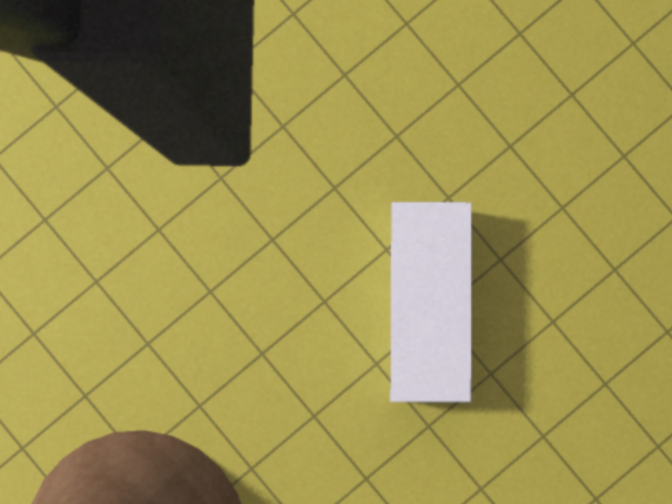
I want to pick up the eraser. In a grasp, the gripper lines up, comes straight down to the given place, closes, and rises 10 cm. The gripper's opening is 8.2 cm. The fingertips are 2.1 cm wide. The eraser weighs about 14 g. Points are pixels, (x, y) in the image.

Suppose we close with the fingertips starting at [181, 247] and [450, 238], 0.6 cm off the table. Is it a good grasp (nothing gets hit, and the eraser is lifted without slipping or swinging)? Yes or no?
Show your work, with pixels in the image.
Way in: a finger hits the eraser at [454, 271].
Answer: No
